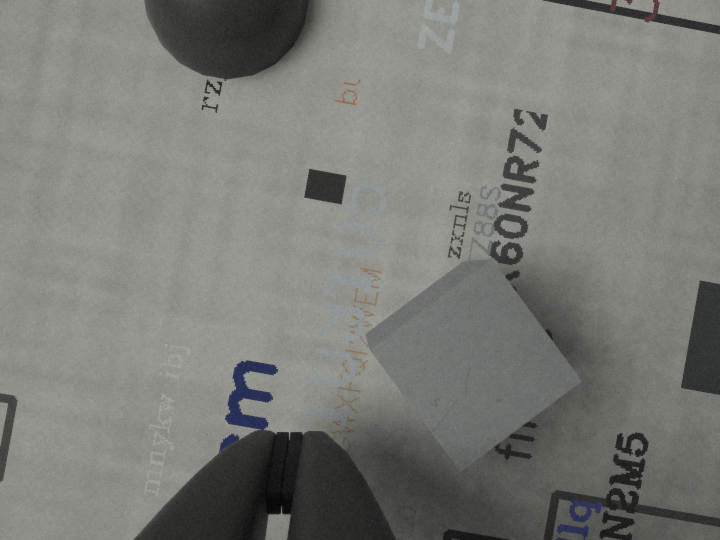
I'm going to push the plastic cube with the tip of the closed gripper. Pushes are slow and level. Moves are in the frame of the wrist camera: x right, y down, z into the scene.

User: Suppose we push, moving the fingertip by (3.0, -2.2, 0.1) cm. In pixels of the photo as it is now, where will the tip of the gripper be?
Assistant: (451, 324)

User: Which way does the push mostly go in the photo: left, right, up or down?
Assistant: right

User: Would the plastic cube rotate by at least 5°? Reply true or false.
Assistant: true

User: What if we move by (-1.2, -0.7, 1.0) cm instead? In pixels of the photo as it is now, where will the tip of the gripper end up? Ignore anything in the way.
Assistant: (234, 390)

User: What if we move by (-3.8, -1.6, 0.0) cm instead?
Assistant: (84, 356)
